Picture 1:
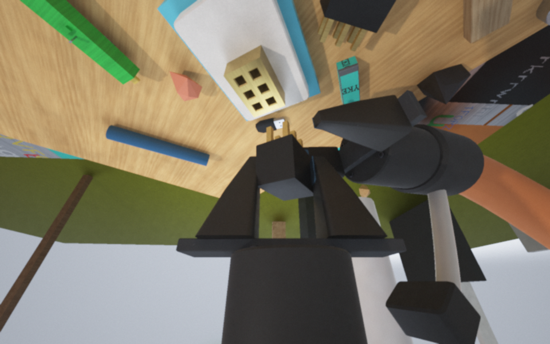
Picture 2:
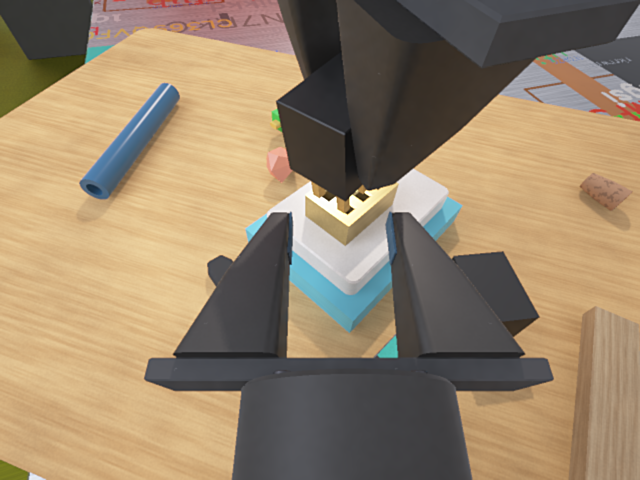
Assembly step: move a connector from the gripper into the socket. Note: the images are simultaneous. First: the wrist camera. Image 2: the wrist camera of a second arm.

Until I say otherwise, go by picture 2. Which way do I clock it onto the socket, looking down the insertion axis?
Clockwise

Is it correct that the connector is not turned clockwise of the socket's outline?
Yes

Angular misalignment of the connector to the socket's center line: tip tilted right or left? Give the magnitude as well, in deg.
Right, 6 deg

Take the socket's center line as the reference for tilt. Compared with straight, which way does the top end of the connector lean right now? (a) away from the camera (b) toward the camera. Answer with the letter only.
b

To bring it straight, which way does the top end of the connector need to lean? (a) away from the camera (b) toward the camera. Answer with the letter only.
a

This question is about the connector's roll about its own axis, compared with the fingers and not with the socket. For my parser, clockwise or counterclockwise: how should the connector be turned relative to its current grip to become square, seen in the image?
clockwise

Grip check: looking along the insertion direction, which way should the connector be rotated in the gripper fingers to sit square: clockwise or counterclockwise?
Clockwise

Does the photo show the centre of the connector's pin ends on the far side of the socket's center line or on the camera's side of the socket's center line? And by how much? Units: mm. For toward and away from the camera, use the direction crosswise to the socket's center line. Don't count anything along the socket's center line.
Camera's side, 25.9 mm

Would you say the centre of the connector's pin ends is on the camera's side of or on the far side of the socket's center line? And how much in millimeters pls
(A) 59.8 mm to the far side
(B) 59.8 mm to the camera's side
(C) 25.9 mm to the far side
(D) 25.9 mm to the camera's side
D
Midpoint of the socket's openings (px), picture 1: (256, 91)
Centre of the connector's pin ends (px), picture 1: (285, 134)
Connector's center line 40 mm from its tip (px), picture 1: (288, 186)
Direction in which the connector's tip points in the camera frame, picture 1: [-0.02, -0.91, 0.41]
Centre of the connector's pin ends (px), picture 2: (350, 182)
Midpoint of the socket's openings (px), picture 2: (353, 189)
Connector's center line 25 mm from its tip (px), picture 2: (349, 131)
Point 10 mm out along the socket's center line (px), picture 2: (355, 174)
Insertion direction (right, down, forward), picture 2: [-0.04, 0.60, 0.80]
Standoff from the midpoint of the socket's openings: 28.3 mm
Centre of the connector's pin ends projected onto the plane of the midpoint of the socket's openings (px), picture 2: (343, 227)
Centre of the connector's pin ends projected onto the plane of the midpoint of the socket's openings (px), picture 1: (284, 108)
